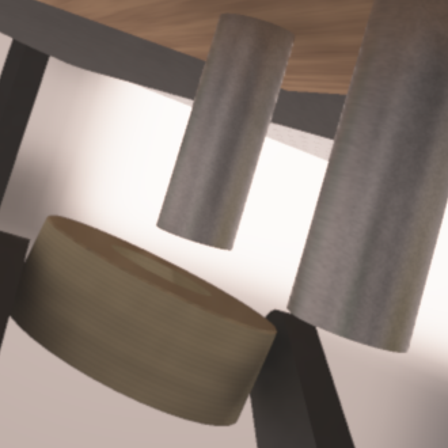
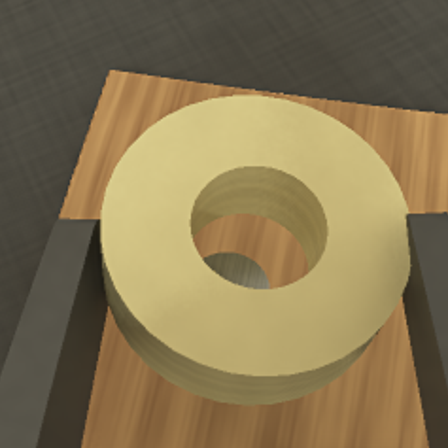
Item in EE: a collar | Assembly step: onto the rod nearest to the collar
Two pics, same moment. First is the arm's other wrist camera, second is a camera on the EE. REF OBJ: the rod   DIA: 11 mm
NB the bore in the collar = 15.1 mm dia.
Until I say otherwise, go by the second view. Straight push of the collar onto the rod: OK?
Not yet. Swing the collar's back end 9° to the left and 2° further from the camera, pivoting on its leading end. Shift the collar 3 mm to the left. Then slide it straight on.
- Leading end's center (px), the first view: (161, 270)
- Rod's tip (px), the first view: (193, 237)
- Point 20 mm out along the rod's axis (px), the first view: (150, 382)
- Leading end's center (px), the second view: (246, 269)
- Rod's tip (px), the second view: (225, 291)
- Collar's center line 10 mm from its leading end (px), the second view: (257, 234)
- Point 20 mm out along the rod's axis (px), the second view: (214, 219)
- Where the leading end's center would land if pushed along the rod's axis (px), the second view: (248, 286)
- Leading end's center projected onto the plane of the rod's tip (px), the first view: (173, 231)
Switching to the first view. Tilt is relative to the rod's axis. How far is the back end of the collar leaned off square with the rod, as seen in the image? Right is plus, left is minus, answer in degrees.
-8°
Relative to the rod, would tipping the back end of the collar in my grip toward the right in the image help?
Yes
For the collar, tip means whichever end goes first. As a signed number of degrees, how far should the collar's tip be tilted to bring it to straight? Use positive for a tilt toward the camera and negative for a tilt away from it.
+3°
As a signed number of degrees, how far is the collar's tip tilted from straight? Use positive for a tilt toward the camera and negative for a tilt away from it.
-3°
